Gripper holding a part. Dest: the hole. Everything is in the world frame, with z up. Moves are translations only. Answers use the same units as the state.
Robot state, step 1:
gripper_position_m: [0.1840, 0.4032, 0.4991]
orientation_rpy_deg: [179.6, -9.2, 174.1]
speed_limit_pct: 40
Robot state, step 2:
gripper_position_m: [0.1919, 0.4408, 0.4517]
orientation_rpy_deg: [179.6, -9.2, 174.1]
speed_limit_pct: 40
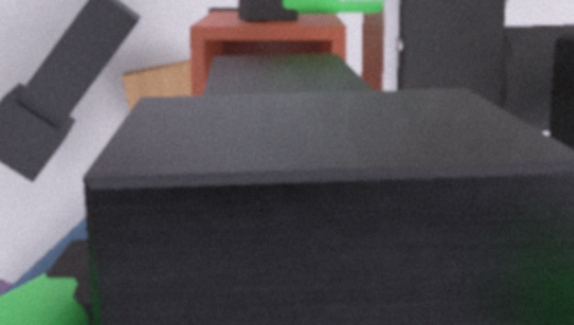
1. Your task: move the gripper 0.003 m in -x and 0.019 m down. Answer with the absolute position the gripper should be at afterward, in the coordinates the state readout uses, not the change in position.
[0.1889, 0.4408, 0.4327]
